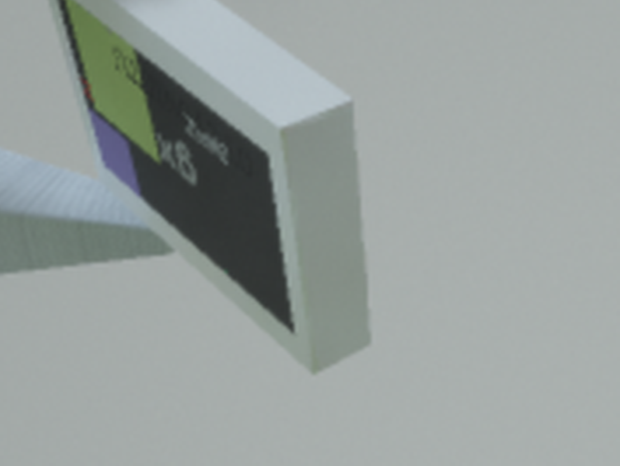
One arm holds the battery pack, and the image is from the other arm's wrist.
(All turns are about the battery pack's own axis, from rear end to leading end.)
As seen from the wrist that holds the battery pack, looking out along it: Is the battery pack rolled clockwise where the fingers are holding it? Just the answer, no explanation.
Yes
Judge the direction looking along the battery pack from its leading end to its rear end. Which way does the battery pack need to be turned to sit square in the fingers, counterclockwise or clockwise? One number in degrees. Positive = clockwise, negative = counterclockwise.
5
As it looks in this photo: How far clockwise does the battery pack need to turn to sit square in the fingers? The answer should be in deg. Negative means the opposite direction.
5
